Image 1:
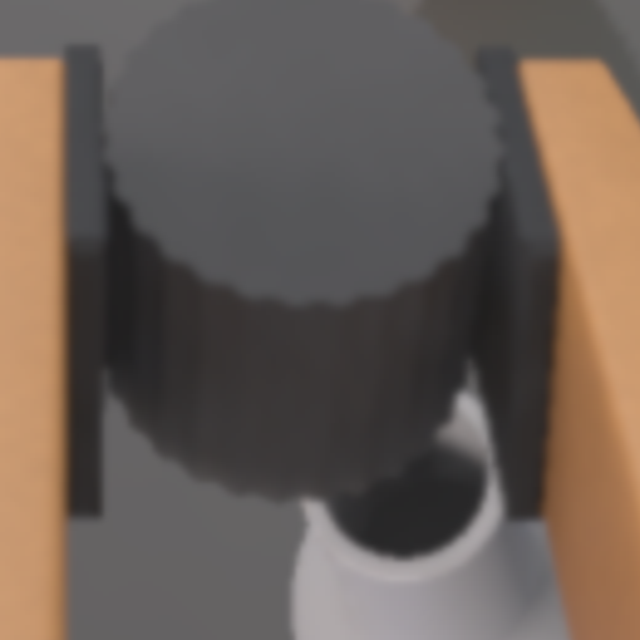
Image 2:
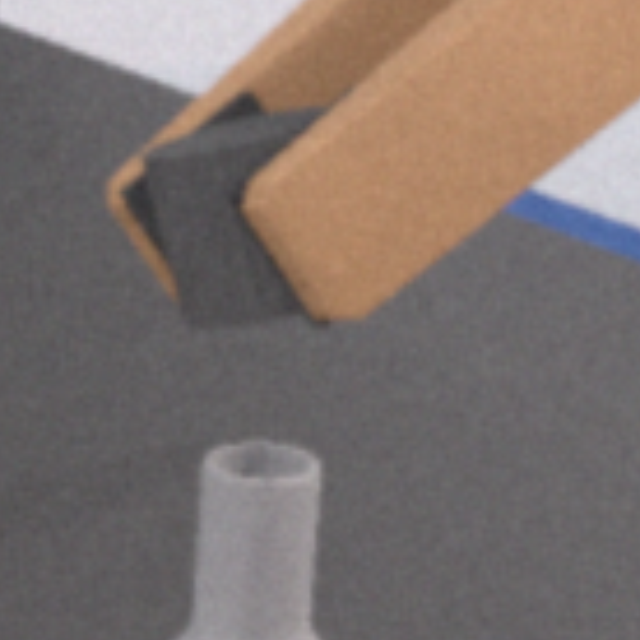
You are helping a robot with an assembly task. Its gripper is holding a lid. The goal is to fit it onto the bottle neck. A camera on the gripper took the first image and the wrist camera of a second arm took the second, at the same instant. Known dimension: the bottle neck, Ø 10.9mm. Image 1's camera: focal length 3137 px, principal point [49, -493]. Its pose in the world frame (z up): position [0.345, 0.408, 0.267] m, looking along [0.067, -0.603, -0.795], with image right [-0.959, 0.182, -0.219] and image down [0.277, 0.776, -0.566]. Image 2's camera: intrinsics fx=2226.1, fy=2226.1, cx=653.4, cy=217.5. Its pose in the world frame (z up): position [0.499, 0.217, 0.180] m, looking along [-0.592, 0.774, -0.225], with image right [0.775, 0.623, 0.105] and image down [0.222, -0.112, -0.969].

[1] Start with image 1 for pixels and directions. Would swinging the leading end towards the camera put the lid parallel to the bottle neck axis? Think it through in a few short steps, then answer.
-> Leading end at [283, 336]
10 mm back along its center line: [295, 210]
If it were straight, that would be at [248, 257]
The difference has a component of 28.6 px away from the camera
At about 20.76 px/mm, that's 28.6 / 20.76 = 1.4 mm
Its top leans asin(1.4 / 10) = 8° that way, so its leading end points towards the camera
So: no
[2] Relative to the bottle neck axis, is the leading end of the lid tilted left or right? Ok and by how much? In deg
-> left, 16°
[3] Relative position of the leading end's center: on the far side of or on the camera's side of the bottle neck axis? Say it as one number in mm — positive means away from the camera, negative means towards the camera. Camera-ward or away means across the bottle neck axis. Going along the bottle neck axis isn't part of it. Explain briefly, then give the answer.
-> Image 1: leading end at [283, 336], bottle neck at [403, 473]
Image 2: leading end at [281, 298], bottle neck at [262, 462]
Let g be the gap along the axis, d the offset away from image 1's camera, and s the offset to the right in image 1
s ≈ -2.8 mm
In image 1 it looks 7.8 mm out along the axis: 0.33 g + 0.94 d + 0.02 s = 7.8
In image 2 it looks 14.8 mm out along the axis: 0.94 g - 0.27 d + 0.21 s = 14.8
Solving: g = 17.1 mm, d = 2.4 mm
So: +2.4
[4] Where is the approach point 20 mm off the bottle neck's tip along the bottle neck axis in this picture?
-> [347, 334]
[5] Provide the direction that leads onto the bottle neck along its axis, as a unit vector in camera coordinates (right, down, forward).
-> [0.22, 0.57, 0.79]
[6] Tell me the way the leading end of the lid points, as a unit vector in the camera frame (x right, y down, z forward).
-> [0.00, 0.75, 0.66]
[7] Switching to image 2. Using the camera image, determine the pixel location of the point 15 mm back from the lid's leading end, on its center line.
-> [241, 138]
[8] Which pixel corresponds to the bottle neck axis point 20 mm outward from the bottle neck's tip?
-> [276, 256]
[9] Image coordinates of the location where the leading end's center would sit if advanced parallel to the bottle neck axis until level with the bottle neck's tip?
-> [269, 475]
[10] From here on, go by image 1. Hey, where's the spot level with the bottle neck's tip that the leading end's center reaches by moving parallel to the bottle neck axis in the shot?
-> [336, 453]
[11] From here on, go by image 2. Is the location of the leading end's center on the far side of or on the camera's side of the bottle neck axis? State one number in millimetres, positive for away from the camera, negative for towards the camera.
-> -3.6
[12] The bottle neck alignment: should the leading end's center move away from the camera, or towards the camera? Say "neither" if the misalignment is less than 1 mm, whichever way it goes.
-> away
